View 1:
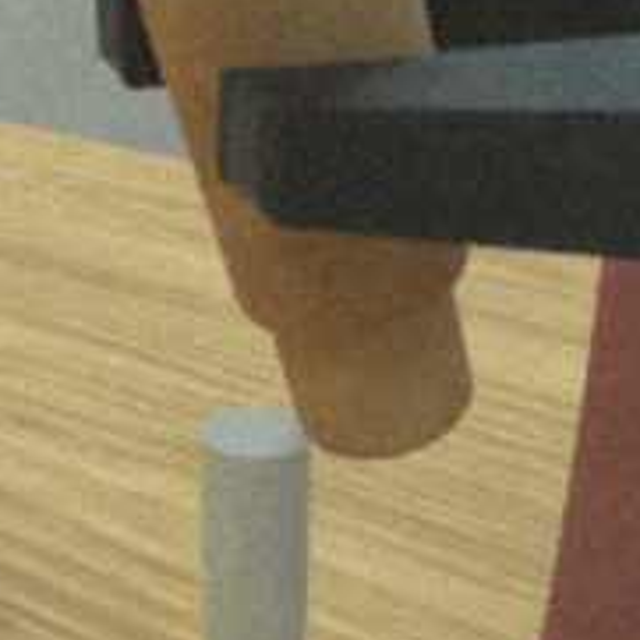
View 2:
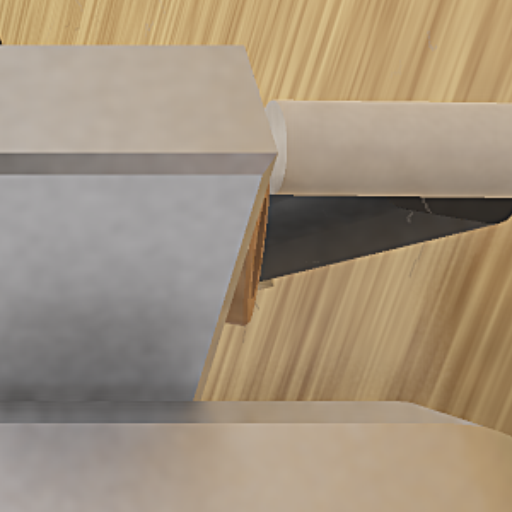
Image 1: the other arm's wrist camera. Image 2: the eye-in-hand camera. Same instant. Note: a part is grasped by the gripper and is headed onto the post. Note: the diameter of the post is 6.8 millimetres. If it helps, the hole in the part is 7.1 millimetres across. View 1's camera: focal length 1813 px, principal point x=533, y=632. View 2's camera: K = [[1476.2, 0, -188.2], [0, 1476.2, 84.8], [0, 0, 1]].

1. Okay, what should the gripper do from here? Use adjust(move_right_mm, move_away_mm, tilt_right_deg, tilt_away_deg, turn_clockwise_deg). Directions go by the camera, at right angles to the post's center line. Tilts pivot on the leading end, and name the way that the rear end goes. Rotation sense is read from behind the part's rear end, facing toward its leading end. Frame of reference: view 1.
adjust(-7.9, -1.0, 14, 16, 0)
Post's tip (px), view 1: x=255, y=431
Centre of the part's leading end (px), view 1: x=385, y=400
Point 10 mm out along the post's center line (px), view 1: x=256, y=277
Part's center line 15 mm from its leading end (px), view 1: x=334, y=201
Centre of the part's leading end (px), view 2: x=259, y=247
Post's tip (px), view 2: x=272, y=147
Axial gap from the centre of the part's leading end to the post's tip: 2 mm
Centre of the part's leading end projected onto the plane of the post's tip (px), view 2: x=288, y=248
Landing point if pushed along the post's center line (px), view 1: x=384, y=429

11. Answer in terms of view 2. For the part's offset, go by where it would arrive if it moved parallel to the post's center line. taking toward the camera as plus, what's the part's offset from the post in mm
+3 mm

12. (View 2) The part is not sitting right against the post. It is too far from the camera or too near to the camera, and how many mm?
Too near to the camera, by 3 mm.
